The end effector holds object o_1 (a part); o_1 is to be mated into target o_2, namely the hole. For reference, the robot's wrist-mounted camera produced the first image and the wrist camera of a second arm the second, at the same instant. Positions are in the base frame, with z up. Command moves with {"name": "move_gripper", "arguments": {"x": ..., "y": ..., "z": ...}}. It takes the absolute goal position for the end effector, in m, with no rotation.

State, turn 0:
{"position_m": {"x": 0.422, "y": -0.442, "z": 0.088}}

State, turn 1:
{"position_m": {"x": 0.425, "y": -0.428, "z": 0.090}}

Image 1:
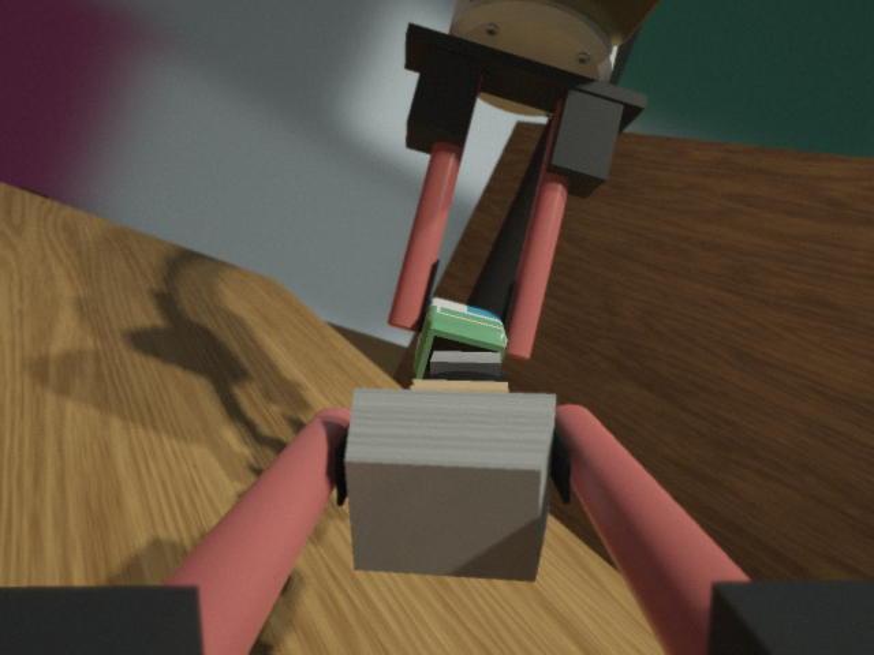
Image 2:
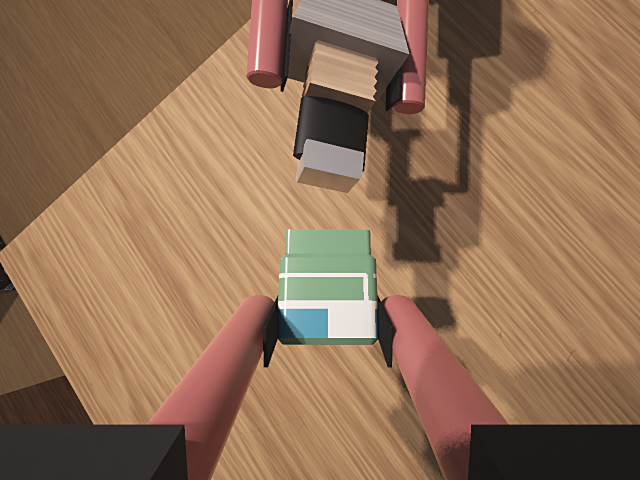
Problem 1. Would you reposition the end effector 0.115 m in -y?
{"name": "move_gripper", "arguments": {"x": 0.425, "y": -0.543, "z": 0.090}}

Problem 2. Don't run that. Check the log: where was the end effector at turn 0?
{"x": 0.422, "y": -0.442, "z": 0.088}
